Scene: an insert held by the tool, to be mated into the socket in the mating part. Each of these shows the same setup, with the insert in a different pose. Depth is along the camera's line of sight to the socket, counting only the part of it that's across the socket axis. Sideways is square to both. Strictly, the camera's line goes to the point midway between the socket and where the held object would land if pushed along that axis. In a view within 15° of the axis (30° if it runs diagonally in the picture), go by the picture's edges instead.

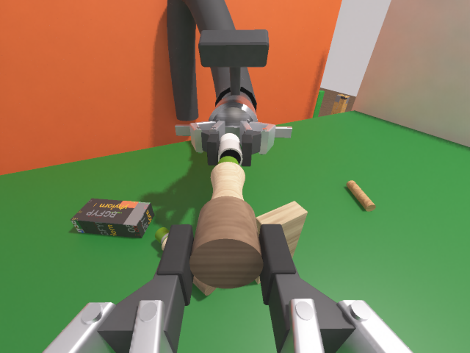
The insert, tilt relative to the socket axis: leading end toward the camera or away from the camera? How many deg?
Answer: Away, 2.4°

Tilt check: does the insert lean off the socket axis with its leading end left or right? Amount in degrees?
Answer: Right, 1.0°
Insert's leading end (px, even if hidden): [228, 165]
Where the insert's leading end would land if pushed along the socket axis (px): [227, 159]
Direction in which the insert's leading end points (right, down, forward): [0.01, -0.47, 0.88]

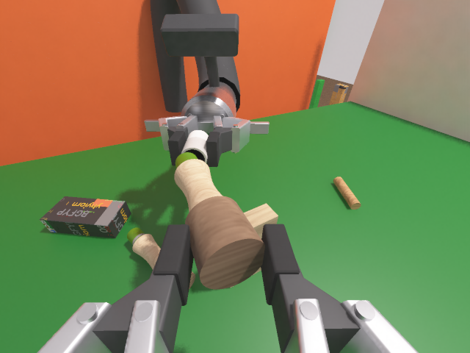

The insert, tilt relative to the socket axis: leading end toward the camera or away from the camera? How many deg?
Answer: Away, 8.5°

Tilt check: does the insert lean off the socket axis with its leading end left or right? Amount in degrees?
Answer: Left, 19.3°
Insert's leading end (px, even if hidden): [186, 162]
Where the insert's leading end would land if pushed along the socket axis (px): [187, 159]
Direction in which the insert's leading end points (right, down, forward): [-0.37, -0.50, 0.78]

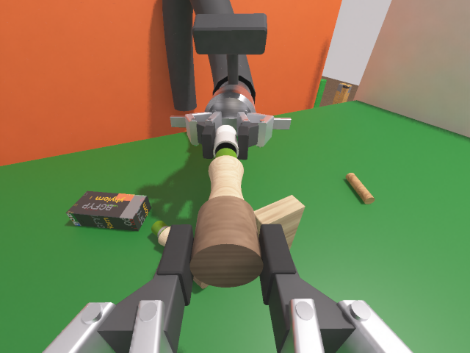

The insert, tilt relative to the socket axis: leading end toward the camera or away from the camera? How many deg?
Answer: 0.0°

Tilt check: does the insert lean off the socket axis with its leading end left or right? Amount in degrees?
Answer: 0.0°
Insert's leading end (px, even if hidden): [225, 157]
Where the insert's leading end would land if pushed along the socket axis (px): [225, 152]
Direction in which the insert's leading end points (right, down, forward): [-0.01, -0.55, 0.84]

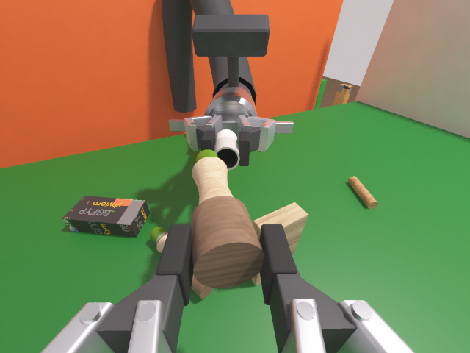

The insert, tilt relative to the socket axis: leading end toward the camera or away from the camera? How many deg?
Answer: Away, 1.4°

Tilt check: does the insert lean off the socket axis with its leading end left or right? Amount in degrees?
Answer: Left, 9.9°
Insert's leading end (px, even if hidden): [207, 159]
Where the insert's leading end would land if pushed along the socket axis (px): [207, 158]
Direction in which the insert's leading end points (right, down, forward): [-0.18, -0.53, 0.83]

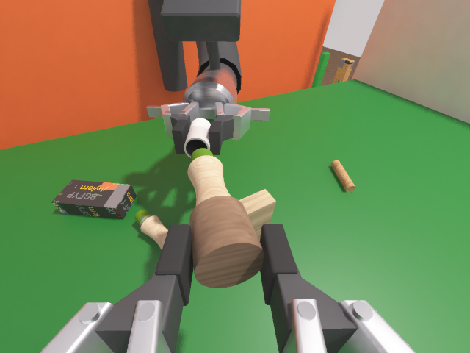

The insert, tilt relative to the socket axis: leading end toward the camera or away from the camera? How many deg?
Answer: Away, 8.3°

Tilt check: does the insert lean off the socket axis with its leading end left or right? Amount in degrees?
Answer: Left, 10.9°
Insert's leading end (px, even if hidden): [202, 157]
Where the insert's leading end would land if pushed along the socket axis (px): [203, 148]
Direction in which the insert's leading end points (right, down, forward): [-0.22, -0.55, 0.81]

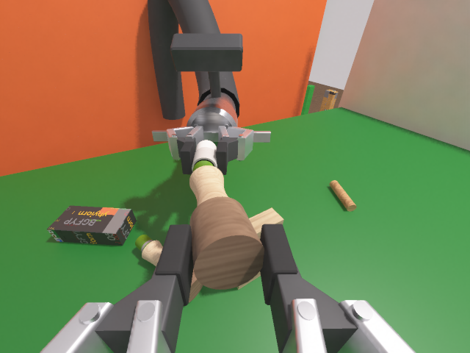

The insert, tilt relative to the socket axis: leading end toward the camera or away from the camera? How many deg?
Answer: Away, 7.5°

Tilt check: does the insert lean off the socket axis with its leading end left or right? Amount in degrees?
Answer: Left, 9.0°
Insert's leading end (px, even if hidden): [203, 170]
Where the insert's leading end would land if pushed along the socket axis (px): [204, 166]
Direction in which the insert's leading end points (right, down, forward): [-0.22, -0.43, 0.88]

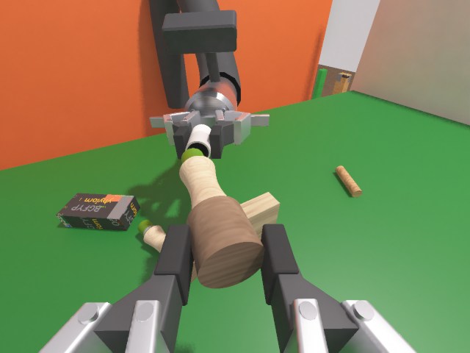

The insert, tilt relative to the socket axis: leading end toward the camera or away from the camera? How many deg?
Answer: Away, 5.7°

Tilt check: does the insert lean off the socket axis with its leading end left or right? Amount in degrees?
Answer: Left, 16.7°
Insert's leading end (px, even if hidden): [192, 158]
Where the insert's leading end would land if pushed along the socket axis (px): [194, 149]
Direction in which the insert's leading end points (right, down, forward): [-0.31, -0.54, 0.78]

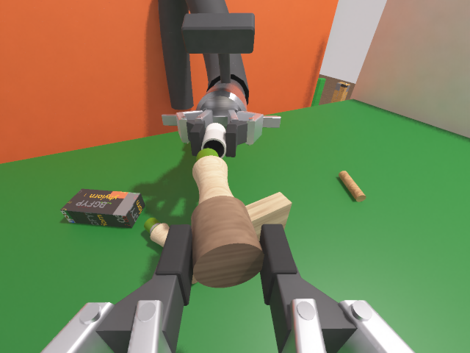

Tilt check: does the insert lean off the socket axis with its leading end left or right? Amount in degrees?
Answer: Left, 9.6°
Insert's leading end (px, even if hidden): [207, 157]
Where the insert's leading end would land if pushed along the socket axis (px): [208, 149]
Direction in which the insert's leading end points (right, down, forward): [-0.18, -0.55, 0.82]
